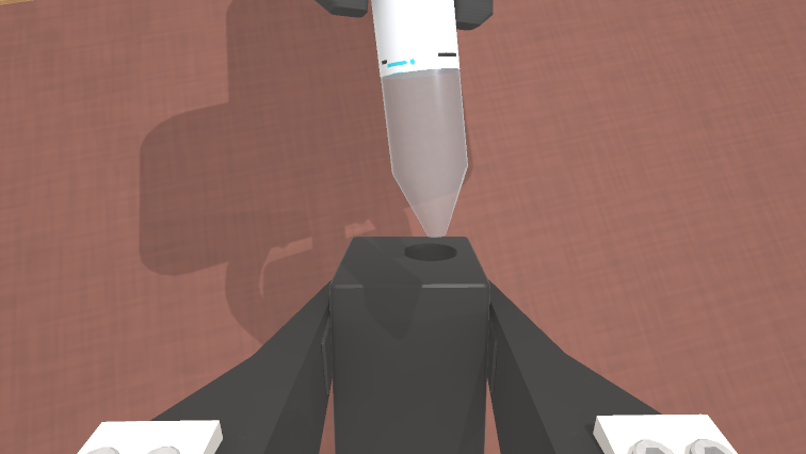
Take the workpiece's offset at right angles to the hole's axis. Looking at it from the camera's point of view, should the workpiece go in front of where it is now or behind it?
behind

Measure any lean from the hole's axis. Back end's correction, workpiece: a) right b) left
a

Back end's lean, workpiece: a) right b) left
b

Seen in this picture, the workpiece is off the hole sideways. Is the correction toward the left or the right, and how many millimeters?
Toward the left, 1.5 mm

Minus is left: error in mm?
1.5 mm

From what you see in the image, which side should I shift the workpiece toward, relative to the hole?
The left
